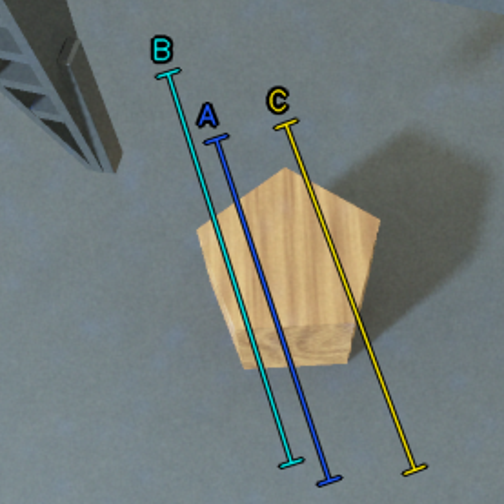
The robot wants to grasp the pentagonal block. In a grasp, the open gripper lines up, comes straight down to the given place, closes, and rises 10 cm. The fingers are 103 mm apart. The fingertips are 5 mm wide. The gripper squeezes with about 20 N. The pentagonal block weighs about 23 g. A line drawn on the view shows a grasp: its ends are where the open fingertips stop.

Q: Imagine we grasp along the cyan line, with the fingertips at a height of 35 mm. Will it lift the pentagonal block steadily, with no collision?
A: No
